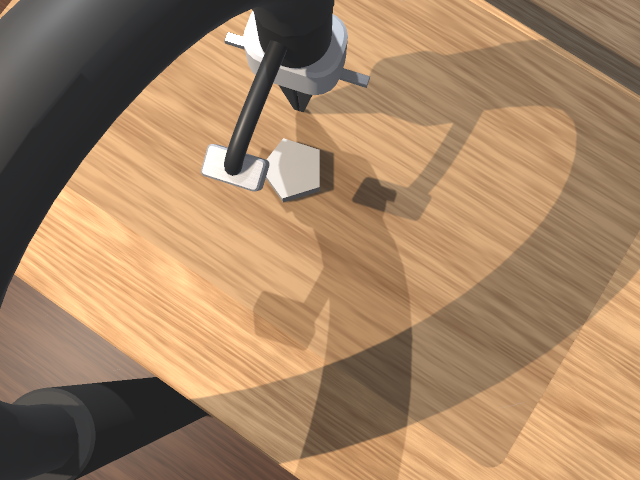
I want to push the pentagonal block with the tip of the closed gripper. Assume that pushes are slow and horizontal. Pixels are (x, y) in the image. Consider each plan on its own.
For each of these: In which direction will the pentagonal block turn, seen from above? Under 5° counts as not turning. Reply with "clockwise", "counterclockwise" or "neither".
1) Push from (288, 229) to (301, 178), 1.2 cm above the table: counterclockwise
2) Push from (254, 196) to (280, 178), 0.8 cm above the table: neither
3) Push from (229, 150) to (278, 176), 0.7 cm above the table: counterclockwise
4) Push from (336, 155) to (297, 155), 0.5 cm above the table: counterclockwise
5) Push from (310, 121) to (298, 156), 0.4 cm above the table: neither
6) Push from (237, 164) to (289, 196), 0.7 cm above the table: counterclockwise
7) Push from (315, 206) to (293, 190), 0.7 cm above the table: clockwise
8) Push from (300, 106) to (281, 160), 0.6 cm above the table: counterclockwise
